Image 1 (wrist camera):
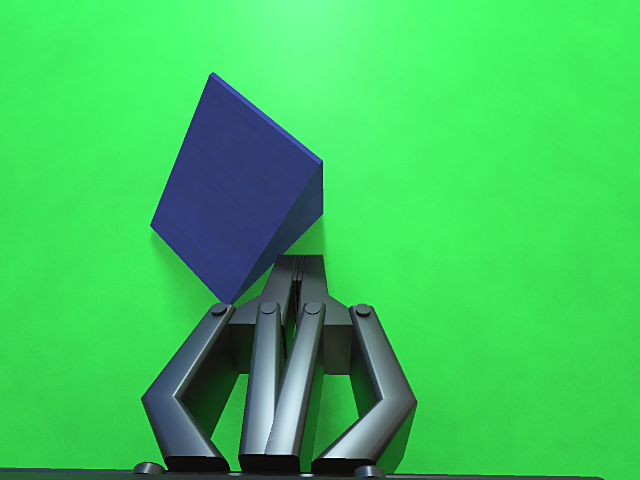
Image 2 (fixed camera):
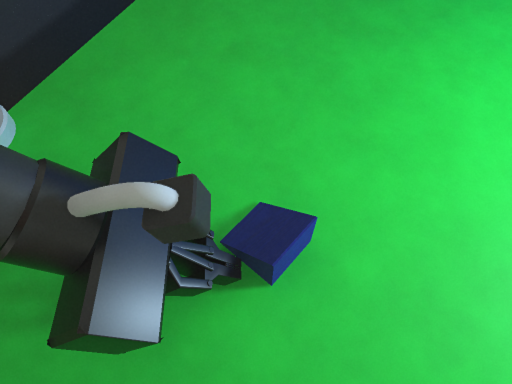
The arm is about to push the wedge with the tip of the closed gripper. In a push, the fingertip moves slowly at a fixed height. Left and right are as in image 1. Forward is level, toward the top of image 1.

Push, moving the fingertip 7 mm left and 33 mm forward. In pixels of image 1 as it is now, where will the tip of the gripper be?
(289, 206)

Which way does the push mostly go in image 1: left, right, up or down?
up

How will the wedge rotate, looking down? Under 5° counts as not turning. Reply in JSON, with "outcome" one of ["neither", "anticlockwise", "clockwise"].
{"outcome": "anticlockwise"}
